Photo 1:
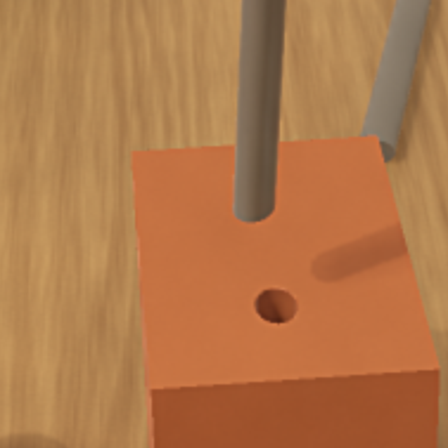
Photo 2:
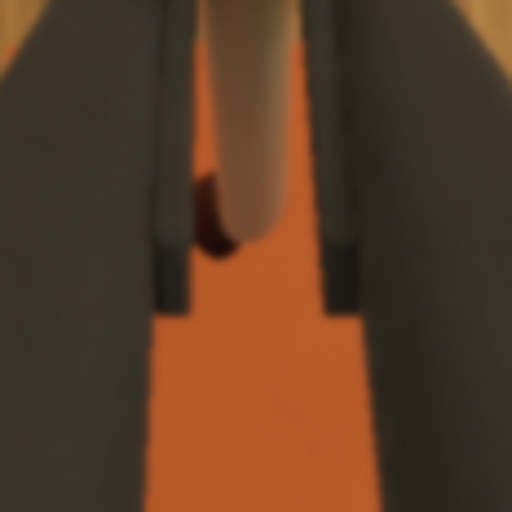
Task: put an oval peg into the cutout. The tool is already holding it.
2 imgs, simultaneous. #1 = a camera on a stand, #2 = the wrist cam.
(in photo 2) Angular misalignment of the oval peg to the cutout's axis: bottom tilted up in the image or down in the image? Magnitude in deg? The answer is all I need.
1 degree up

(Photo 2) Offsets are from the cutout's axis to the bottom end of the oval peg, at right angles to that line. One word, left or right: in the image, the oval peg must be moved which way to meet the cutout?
left

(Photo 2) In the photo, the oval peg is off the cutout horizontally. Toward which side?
The right side

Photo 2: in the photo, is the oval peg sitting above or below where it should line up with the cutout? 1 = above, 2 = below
2

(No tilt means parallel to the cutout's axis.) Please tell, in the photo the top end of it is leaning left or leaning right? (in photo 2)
left

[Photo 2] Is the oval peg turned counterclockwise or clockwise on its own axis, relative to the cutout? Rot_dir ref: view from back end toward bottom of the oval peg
Clockwise
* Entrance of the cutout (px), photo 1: [276, 305]
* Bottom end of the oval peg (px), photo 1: [254, 206]
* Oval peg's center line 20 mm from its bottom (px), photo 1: [260, 82]
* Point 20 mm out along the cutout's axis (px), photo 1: [274, 189]
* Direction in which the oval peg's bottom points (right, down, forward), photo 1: [-0.03, 0.84, 0.55]
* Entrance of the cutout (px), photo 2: [216, 215]
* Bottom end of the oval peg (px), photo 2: [253, 197]
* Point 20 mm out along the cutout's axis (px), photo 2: [224, 154]
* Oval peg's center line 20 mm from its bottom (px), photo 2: [251, 133]
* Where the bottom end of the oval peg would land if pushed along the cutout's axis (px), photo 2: [245, 241]
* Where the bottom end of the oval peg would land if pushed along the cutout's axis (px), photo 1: [256, 295]
